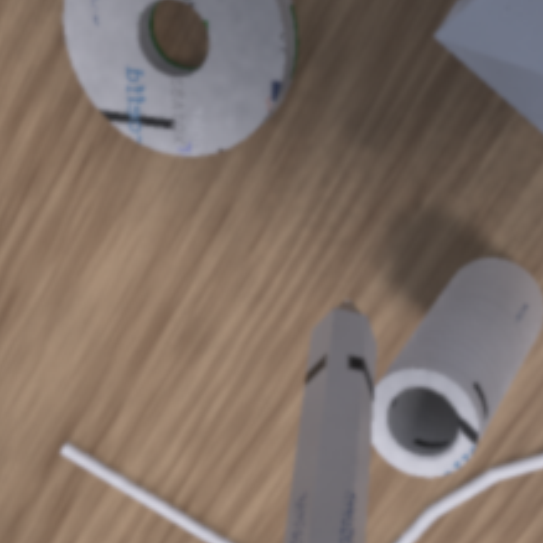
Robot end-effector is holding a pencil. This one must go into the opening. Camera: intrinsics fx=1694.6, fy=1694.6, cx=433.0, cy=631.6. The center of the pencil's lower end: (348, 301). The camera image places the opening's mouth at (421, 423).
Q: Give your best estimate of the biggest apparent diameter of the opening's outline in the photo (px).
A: 76 px

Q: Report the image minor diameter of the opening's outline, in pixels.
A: 66 px

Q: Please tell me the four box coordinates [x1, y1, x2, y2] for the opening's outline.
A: [385, 388, 458, 458]

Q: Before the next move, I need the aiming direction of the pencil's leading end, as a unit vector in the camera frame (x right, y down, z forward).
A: [0.00, -0.58, 0.81]

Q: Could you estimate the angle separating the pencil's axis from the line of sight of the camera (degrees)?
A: 25°

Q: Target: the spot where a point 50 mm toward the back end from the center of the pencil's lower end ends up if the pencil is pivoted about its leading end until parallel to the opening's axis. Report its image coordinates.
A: (238, 433)

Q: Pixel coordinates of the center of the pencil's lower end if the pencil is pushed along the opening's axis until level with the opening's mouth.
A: (351, 297)

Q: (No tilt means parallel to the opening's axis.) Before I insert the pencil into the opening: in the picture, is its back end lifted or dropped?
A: Dropped

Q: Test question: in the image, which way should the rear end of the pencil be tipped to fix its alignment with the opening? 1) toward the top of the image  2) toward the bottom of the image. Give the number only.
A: 1

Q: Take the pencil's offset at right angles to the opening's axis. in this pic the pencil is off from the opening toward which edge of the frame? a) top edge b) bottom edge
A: a

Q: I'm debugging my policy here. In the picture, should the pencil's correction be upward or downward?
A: Downward

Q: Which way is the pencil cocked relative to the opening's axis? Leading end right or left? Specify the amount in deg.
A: left, 15°

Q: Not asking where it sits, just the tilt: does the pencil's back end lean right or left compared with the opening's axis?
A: right
